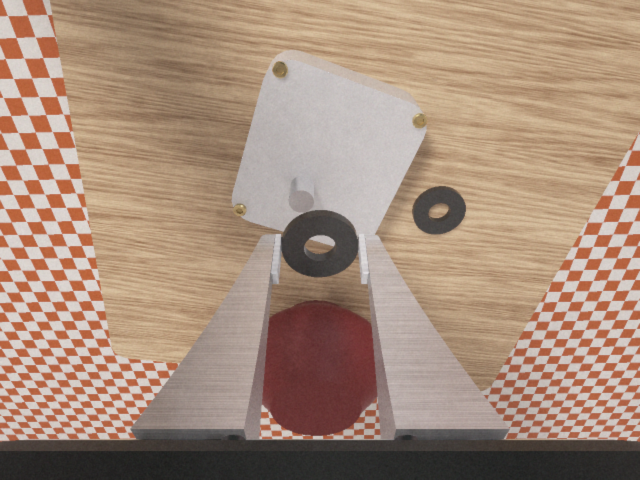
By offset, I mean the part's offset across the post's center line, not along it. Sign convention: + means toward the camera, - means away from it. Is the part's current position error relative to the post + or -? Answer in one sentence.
The error is +.
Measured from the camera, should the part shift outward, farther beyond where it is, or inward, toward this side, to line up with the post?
Outward
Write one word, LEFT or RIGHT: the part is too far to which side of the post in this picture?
RIGHT
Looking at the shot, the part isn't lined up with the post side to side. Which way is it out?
Right
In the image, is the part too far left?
No
